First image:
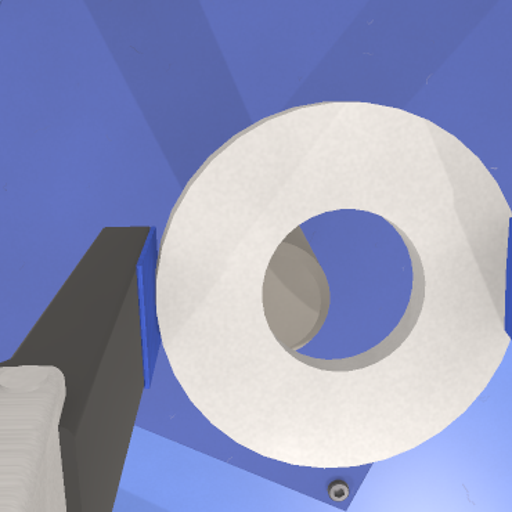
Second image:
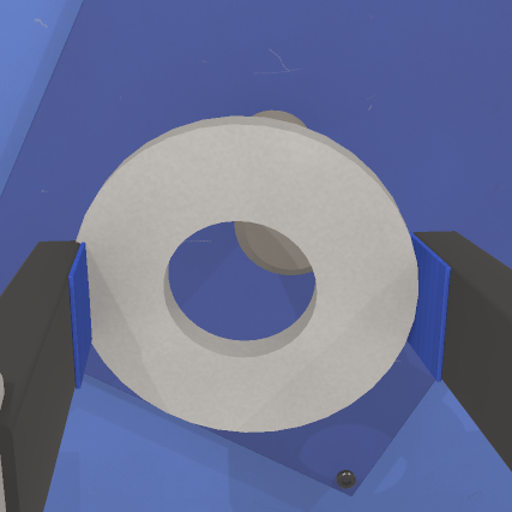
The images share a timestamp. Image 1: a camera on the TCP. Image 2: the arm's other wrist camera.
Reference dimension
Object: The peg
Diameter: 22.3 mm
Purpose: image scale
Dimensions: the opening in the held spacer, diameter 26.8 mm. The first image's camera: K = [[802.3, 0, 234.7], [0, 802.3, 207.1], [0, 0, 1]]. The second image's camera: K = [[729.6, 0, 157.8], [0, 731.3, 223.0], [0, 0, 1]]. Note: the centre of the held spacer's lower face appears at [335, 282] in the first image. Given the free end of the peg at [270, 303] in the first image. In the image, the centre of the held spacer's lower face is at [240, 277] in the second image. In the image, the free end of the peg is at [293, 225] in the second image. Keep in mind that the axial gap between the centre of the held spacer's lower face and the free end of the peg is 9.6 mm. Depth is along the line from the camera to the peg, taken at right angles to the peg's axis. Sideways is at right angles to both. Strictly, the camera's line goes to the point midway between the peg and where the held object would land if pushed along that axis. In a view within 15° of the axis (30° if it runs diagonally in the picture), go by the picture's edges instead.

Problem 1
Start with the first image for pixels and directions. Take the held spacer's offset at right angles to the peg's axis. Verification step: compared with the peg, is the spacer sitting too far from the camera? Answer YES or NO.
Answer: NO

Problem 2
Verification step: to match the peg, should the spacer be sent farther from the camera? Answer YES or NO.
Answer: YES

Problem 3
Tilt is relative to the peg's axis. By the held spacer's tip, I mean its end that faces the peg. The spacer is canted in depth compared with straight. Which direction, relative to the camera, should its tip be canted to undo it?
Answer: Toward the camera

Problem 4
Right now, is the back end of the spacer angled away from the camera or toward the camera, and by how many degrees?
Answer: Toward the camera, 1.8 degrees
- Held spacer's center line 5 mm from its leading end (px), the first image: [343, 290]
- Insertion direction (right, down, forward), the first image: [-0.05, -0.22, 0.97]
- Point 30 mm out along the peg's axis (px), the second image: [312, 290]
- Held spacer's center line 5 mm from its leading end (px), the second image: [239, 289]
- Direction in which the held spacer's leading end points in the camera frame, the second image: [0.16, -0.38, 0.91]
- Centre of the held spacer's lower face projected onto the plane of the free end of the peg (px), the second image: [239, 257]
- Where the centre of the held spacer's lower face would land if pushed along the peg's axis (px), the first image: [326, 265]

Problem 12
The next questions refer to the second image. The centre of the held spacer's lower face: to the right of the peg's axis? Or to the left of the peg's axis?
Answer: Left

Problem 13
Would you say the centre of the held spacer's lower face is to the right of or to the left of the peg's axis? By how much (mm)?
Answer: Left, 11.1 mm

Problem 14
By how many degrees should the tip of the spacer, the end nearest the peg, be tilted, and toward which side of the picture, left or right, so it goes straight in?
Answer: 5.3° to the left

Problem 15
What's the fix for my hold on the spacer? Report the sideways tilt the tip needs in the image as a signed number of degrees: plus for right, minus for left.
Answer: -5.3°
